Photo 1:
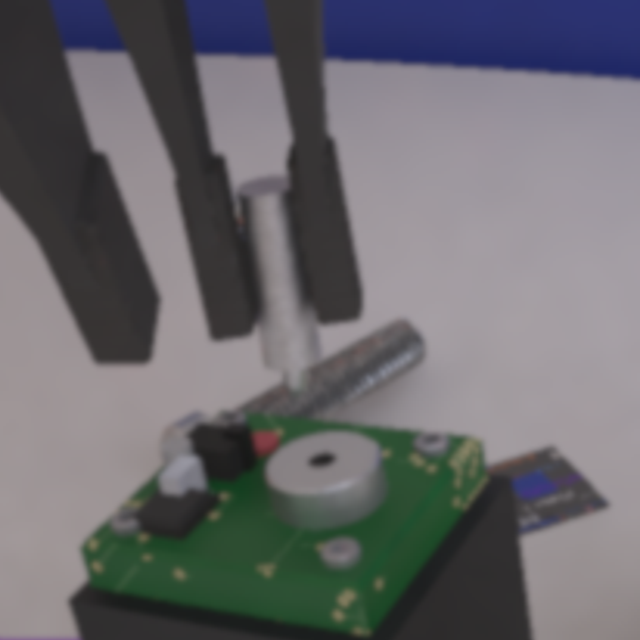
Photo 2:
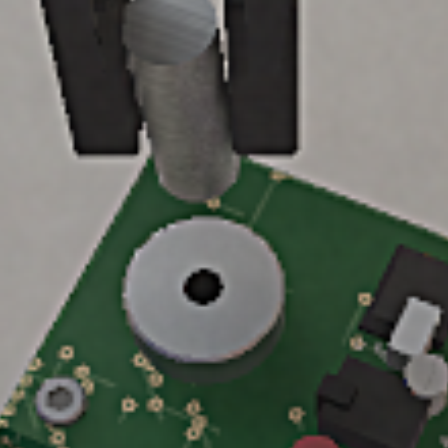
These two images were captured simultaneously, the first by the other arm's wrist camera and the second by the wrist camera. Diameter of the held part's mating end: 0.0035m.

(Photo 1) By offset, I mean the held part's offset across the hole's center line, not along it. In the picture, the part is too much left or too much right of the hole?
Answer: Too much left
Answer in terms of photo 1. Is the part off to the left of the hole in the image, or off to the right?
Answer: It's off to the left.
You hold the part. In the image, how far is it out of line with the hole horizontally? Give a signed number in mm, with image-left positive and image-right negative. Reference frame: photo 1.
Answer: +1.4 mm
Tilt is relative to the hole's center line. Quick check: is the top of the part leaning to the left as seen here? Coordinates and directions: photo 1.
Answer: No.
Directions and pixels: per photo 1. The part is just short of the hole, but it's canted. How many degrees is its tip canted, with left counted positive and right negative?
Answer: +2°
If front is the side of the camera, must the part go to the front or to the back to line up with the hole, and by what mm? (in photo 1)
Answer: To the back, 4.1 mm.
